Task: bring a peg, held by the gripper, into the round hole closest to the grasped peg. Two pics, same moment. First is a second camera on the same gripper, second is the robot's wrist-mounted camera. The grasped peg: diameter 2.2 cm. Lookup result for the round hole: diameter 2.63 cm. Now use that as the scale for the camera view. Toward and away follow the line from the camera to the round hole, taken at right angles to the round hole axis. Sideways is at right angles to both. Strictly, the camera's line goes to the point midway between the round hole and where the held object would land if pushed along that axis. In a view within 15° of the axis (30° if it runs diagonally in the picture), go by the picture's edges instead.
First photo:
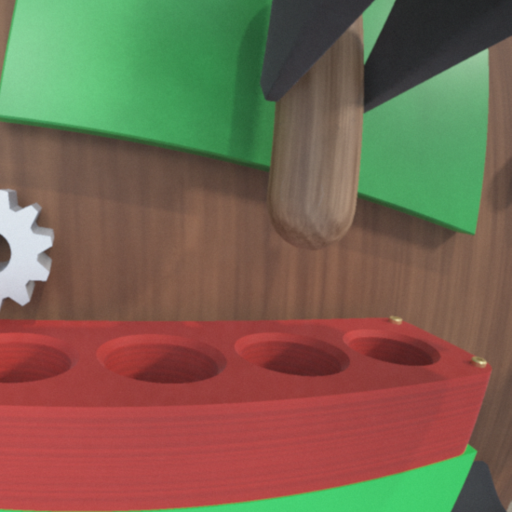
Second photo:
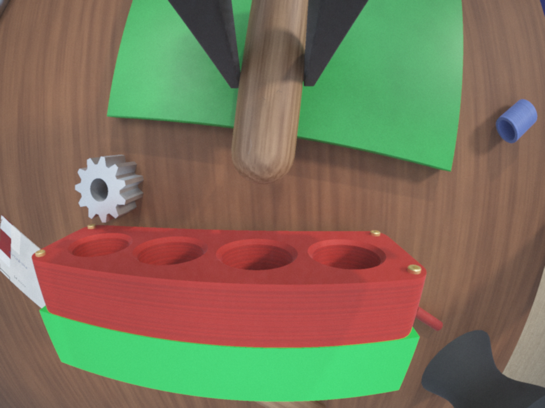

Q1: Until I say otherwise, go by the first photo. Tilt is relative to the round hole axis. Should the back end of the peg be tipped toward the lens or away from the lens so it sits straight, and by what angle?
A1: Toward the lens, 4°
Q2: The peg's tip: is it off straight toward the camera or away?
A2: Toward, by 4°.
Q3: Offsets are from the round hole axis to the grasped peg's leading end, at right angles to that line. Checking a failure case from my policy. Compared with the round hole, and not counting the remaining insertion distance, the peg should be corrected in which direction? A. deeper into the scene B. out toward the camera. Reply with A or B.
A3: B
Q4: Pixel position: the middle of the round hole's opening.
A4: [292, 351]
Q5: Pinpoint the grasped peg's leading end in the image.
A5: [304, 248]
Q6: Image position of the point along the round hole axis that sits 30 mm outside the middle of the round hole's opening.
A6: [307, 228]
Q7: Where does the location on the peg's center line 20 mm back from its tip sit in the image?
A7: [315, 165]
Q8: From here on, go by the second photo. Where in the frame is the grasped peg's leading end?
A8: [259, 183]
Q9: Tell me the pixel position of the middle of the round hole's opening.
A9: [256, 252]
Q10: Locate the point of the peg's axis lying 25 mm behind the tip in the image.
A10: [267, 112]
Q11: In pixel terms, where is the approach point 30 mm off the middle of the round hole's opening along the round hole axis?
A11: [256, 169]
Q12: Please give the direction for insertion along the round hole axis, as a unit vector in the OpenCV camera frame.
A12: [-0.01, 0.98, 0.21]
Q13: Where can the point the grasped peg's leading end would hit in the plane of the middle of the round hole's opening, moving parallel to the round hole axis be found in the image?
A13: [259, 250]
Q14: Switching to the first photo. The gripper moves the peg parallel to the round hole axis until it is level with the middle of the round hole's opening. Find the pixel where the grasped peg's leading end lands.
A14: [291, 348]
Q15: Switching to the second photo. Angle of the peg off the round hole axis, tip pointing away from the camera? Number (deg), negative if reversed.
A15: -1
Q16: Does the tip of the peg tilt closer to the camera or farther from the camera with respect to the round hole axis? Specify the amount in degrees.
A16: 1 degree closer
